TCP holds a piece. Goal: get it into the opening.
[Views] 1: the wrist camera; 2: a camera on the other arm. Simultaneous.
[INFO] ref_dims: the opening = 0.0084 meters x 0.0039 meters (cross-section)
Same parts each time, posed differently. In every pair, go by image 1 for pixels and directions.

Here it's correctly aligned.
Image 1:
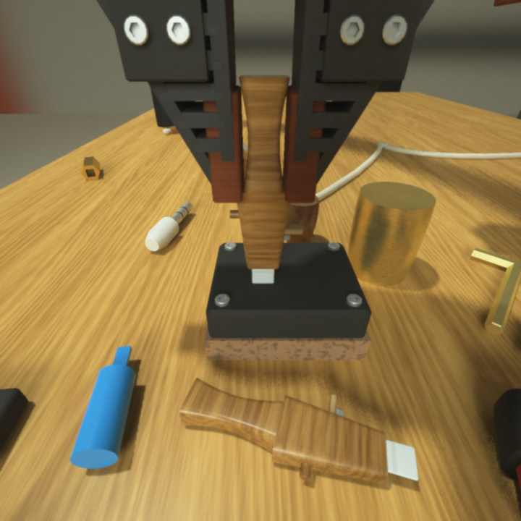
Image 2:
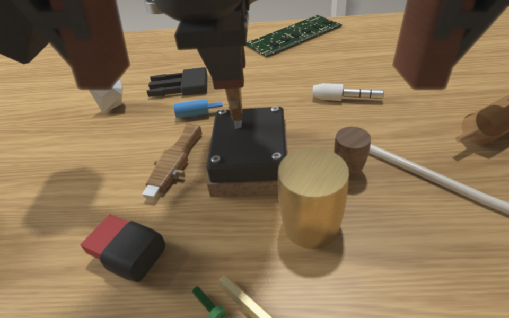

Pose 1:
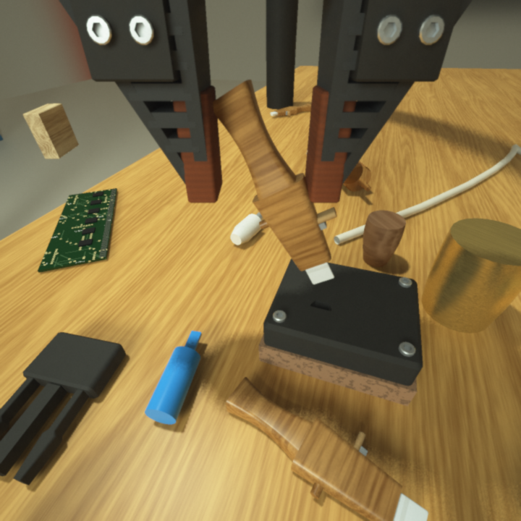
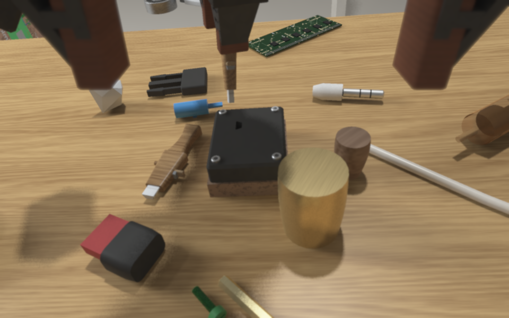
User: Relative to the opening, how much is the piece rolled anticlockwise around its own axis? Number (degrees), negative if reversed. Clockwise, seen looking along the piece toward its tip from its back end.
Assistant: 13
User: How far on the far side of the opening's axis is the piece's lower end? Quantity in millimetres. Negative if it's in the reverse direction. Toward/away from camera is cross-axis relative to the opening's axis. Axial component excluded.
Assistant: -3
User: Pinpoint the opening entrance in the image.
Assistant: [321, 305]

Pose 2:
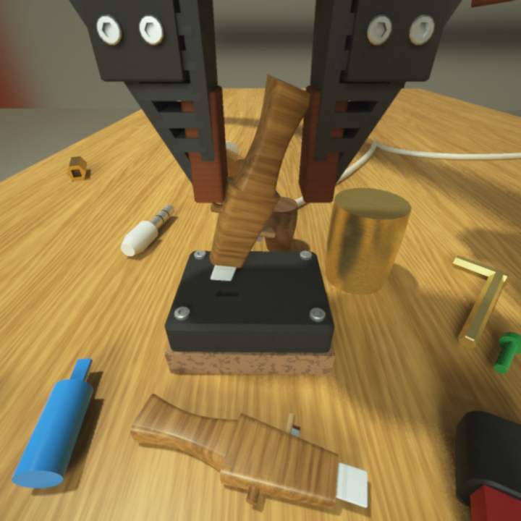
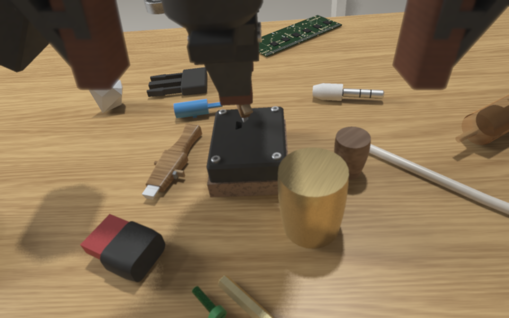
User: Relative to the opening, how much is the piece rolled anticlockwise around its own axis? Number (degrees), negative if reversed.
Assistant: 19
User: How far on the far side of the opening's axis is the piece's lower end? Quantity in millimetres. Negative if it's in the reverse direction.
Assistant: 4
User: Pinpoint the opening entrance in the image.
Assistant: [227, 292]

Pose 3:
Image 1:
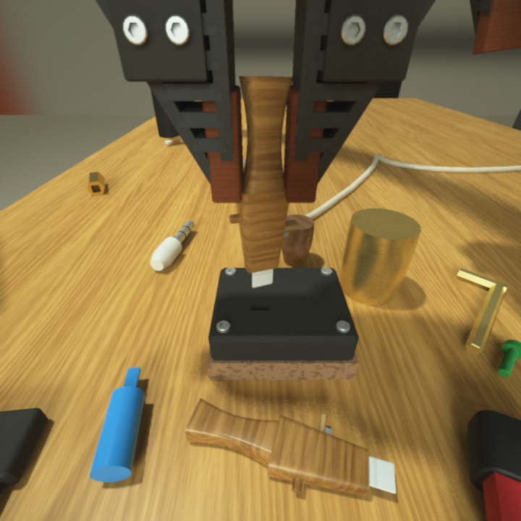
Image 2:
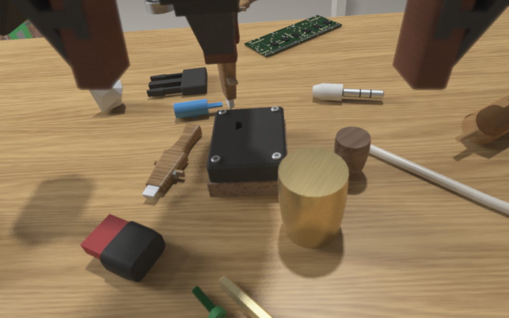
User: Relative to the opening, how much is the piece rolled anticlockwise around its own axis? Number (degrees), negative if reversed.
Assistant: 21
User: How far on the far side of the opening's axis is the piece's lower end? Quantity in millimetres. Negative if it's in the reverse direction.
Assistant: -3
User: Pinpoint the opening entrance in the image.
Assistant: [260, 306]

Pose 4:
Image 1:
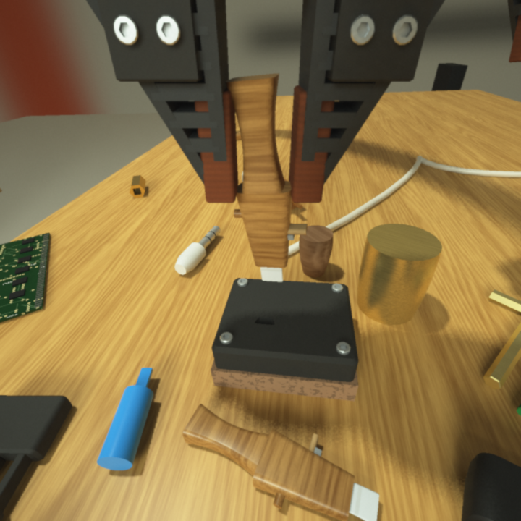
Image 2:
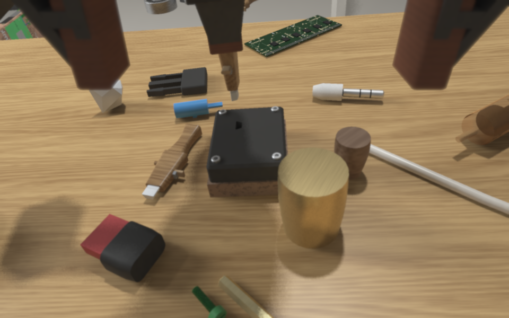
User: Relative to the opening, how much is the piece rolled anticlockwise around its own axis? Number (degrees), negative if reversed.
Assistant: -4
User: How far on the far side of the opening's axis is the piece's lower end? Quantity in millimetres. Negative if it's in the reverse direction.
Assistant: 0
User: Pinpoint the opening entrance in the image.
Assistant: [265, 320]

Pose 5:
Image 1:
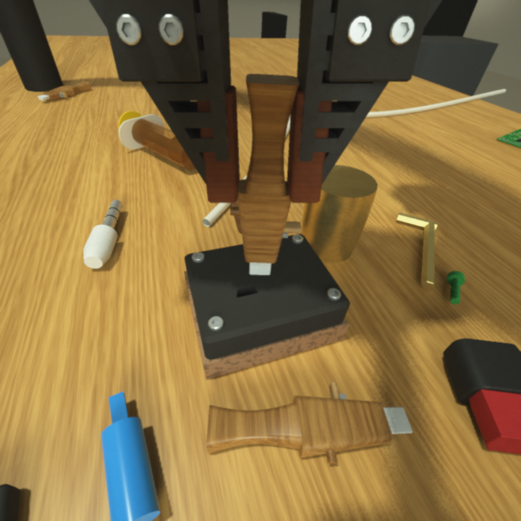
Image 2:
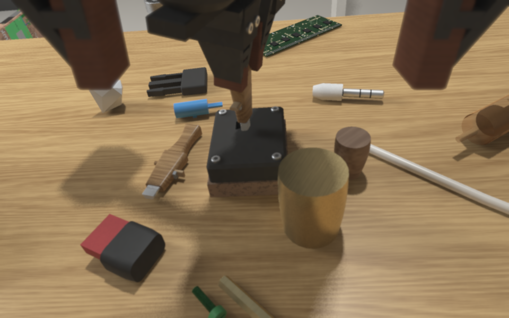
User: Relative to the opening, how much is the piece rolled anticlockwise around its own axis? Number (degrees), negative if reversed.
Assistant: -19
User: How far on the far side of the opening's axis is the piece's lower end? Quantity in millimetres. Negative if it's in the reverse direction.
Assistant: 7
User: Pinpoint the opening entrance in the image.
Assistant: [246, 291]
